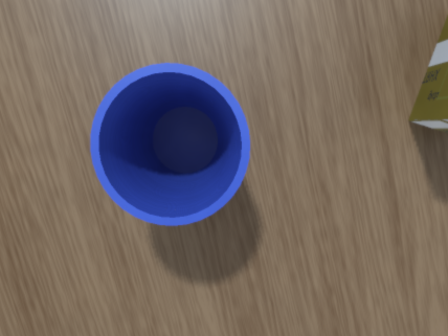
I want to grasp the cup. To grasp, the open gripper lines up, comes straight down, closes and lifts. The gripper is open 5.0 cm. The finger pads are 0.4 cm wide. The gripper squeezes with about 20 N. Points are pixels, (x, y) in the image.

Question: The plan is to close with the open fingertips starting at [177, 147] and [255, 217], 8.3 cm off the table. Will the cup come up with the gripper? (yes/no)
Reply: yes
